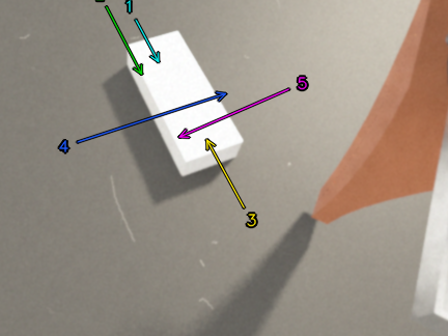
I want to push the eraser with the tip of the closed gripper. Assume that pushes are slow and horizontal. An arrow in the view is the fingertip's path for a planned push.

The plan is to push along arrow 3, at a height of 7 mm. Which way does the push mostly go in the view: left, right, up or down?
up

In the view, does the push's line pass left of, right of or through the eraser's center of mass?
Through it

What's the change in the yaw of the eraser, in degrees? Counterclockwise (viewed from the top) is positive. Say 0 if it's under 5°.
0
